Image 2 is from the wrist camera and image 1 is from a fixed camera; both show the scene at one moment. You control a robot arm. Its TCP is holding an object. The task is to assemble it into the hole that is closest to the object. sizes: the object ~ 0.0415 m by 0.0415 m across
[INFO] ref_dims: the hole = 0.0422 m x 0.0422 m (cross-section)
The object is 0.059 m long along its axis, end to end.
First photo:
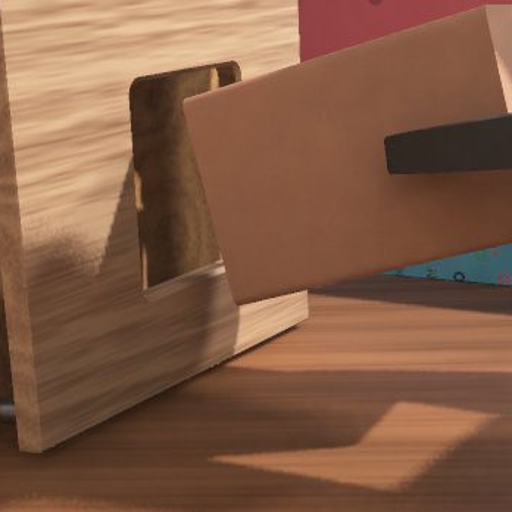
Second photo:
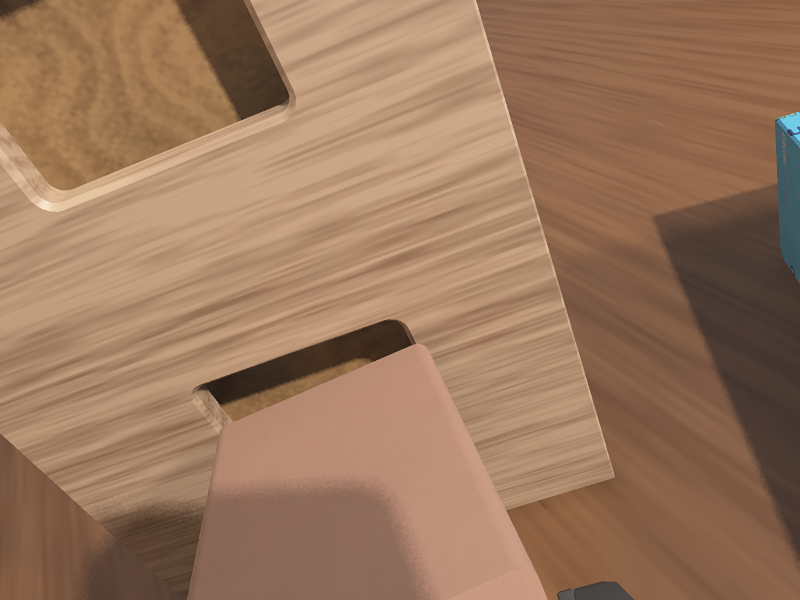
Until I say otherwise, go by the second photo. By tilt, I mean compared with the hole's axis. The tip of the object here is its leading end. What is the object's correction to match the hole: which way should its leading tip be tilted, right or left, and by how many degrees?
Right, 4 degrees
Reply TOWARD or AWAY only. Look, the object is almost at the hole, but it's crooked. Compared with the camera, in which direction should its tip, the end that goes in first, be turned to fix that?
TOWARD
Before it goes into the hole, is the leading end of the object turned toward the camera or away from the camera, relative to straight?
away
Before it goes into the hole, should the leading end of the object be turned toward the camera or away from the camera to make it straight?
toward
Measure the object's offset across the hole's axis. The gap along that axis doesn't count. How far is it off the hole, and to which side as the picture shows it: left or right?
4.7 mm to the right
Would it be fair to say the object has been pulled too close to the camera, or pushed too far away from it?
pushed
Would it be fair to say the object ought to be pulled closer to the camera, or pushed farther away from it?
pulled
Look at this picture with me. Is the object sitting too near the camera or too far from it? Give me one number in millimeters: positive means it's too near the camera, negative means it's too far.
-1.8 mm
